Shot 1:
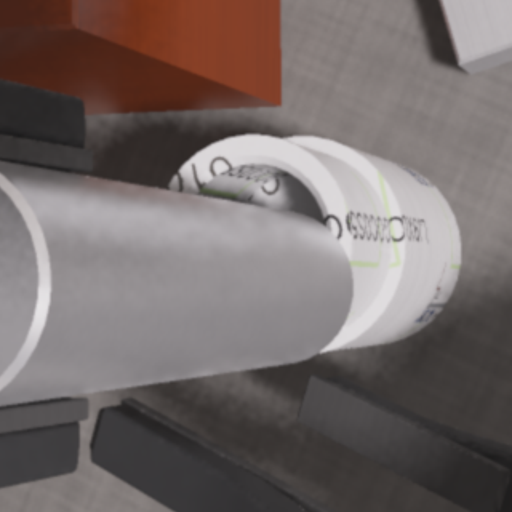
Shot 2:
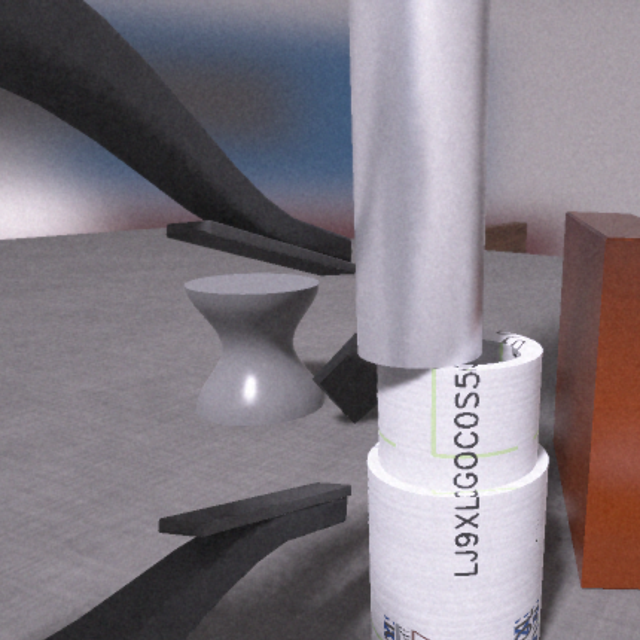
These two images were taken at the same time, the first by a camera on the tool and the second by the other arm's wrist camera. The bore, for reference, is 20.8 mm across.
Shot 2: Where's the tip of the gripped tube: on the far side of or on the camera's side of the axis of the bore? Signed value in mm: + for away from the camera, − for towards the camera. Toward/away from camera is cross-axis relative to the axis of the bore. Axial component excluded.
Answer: -3.7

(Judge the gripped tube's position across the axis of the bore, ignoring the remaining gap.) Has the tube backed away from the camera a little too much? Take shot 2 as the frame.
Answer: No
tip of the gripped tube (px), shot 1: (280, 287)
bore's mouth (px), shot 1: (250, 240)
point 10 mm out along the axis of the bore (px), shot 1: (222, 237)
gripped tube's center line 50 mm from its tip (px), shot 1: (106, 285)
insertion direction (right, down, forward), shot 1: [0.24, 0.04, 0.97]
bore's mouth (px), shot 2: (460, 346)
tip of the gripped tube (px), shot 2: (420, 351)
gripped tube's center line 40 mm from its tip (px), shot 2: (420, 92)
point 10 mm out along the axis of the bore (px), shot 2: (461, 288)
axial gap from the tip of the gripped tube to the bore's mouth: 0.2 mm
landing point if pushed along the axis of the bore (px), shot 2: (420, 352)
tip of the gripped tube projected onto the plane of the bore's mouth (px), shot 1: (280, 287)
